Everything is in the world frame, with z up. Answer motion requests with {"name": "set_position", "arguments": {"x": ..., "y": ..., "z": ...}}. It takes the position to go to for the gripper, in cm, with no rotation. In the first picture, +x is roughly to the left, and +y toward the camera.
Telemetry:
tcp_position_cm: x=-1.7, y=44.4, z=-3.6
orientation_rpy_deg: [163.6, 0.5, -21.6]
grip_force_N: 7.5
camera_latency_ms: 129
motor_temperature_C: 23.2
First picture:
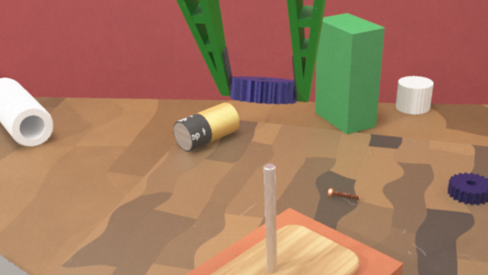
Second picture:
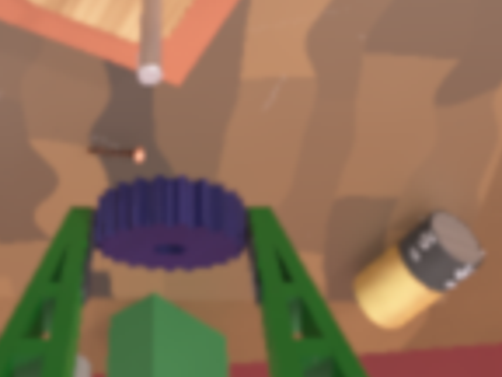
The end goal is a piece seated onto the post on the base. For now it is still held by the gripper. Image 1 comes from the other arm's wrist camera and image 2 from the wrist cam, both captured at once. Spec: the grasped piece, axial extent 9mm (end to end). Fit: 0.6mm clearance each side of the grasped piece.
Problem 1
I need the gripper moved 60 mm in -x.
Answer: {"name": "set_position", "arguments": {"x": -7.7, "y": 44.4, "z": -3.6}}

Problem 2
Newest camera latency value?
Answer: 129 ms
